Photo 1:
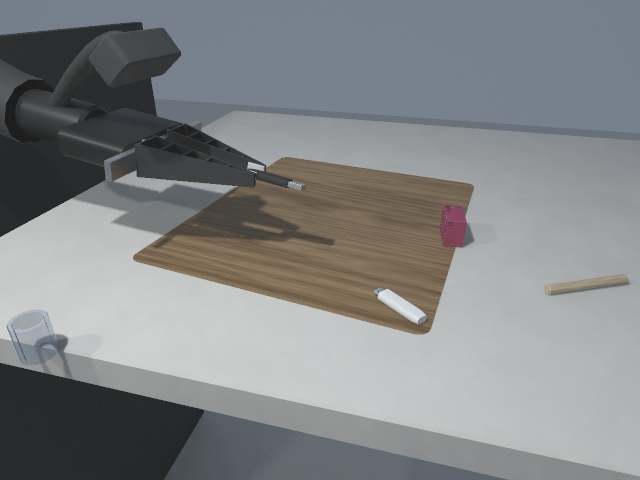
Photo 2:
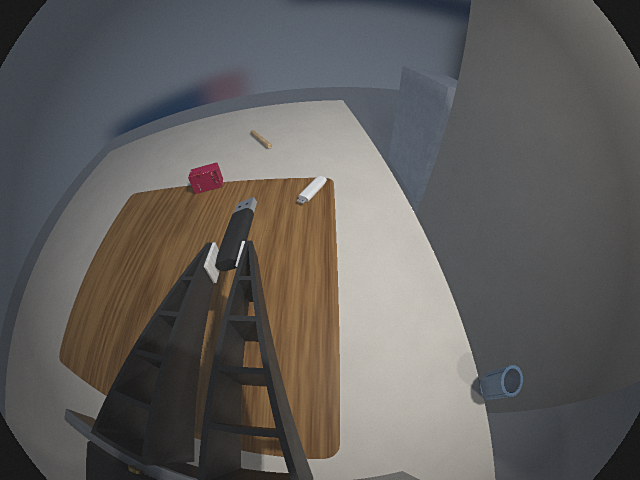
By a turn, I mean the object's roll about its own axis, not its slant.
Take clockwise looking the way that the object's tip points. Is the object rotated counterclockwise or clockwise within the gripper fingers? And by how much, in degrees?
Counterclockwise, 19 deg
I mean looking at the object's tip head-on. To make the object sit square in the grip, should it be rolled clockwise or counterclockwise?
Counterclockwise
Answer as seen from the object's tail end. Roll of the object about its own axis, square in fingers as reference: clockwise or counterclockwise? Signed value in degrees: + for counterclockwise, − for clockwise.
19
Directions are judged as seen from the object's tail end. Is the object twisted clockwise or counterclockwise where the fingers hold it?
Counterclockwise
